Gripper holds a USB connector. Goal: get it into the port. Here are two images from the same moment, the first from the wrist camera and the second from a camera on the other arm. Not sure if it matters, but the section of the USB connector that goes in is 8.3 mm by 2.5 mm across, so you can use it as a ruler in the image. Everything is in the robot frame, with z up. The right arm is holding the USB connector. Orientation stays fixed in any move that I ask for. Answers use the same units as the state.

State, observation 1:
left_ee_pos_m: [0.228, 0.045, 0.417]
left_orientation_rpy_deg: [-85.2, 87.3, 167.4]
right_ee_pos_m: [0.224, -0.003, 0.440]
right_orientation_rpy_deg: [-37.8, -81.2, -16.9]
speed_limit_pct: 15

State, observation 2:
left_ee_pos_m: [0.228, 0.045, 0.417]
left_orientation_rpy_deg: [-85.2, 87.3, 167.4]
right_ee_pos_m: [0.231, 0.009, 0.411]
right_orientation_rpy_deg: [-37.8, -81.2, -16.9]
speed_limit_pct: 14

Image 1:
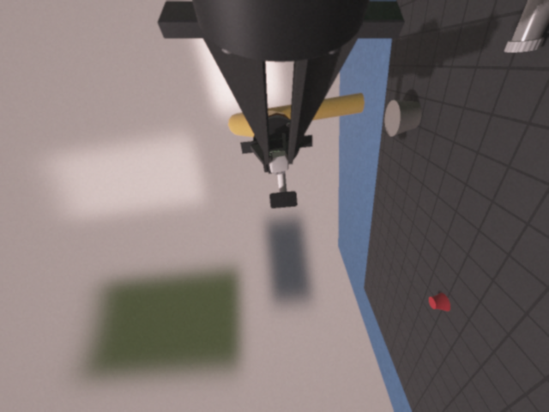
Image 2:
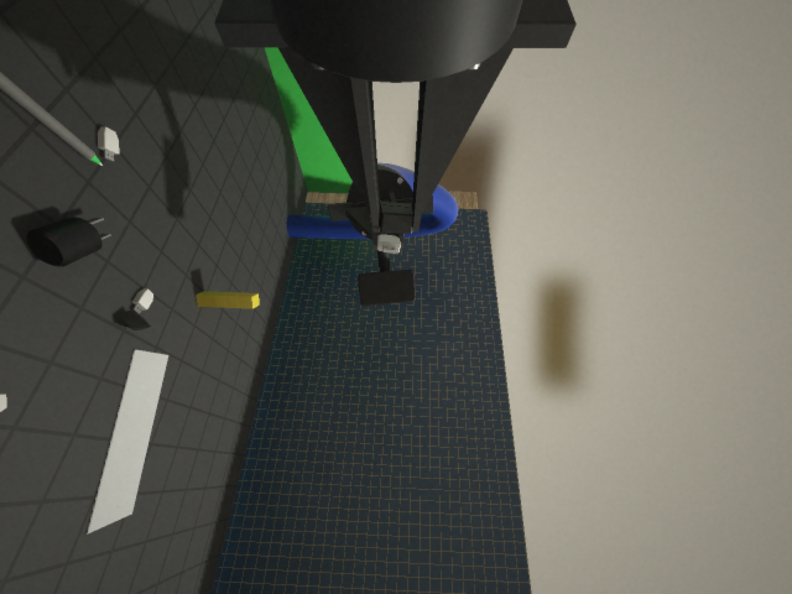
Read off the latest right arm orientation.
[-37.8, -81.2, -16.9]
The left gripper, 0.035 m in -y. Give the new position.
[0.228, 0.010, 0.417]
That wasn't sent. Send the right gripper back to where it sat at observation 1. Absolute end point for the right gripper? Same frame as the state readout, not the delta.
[0.224, -0.003, 0.440]
